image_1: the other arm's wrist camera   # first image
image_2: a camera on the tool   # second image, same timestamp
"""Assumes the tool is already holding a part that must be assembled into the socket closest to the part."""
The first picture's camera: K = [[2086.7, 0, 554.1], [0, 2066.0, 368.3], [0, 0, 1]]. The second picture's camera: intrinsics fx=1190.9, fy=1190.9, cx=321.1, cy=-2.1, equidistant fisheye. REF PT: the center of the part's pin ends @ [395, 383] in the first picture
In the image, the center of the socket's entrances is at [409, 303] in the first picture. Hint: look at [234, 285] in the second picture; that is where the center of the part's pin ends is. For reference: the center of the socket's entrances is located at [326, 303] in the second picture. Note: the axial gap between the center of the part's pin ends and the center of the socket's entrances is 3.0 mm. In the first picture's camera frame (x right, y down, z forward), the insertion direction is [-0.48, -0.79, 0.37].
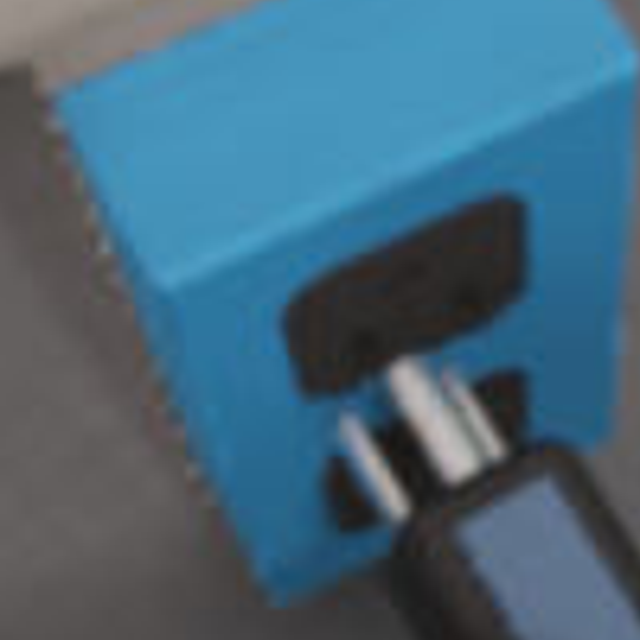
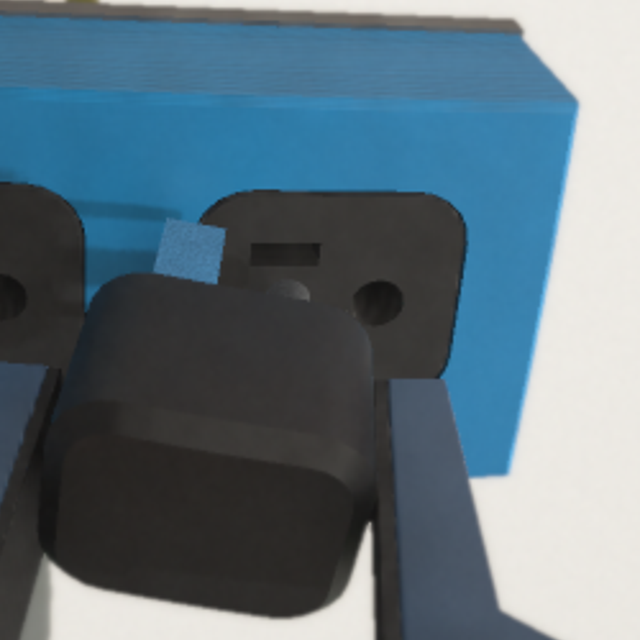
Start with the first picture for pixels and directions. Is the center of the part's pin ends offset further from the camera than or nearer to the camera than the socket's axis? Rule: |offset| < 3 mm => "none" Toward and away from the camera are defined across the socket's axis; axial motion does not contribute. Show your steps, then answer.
The first picture: leading end at [395, 383], socket at [409, 303]
The second picture: leading end at [234, 285], socket at [326, 303]
Let g be the gap along the axis, d the offset away from the first picture's camera, and s the offset to the right in the first picture
s ≈ -5.8 mm
In the first picture it looks 6.9 mm out along the axis: 0.9 g + 0.43 d + 0.01 s = 6.9
In the second picture it looks -9.1 mm across the axis (right is positive): -0.99 d - 0.15 s = -9.1
Solving: g = 2.9 mm, d = 10.1 mm
=> Further

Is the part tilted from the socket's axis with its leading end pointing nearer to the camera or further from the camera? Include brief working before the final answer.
If it were straight, the part would be seen about 67° from end-on
It's seen about 75° from end-on
Its back end leans 75 - 67 = 8° further from the camera, so its leading end points nearer to the camera
=> Nearer

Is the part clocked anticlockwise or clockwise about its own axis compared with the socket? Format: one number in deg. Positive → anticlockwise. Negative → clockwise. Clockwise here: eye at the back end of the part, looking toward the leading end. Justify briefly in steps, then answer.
Across its leading end, its midline runs from [339, 411] to [450, 355]
Matched to the socket, that would run from [339, 413] to [450, 353]
So it's rolled about 6° clockwise
=> -6

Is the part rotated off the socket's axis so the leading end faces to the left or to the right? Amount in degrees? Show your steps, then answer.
Leading end at [395, 383]
10 mm back along its center line: [440, 457]
If it were straight, that would be at [437, 455]
The difference has a component of 1.5 px to the right
At about 9.13 px/mm, that's 1.5 / 9.13 = 0.2 mm
Its back end leans asin(0.2 / 10) = 1° that way, so its leading end points to the left
=> 1° left

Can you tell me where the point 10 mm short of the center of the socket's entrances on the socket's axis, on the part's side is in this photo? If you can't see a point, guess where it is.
[453, 376]

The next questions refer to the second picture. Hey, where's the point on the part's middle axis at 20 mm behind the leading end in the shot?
[218, 399]

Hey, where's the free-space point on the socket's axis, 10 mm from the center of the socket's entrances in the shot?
[339, 352]

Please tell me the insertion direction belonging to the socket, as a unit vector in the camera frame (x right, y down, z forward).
[-0.14, -0.29, 0.95]

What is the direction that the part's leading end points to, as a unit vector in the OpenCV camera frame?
[0.01, -0.32, 0.95]

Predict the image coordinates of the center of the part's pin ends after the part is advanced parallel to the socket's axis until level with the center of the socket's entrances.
[232, 272]

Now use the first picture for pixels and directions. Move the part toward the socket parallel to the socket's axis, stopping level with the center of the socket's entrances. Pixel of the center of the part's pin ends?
[383, 362]

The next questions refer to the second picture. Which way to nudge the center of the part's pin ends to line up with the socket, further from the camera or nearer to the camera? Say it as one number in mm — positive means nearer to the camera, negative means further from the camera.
-6.6

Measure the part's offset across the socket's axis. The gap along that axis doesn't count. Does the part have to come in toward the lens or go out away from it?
out
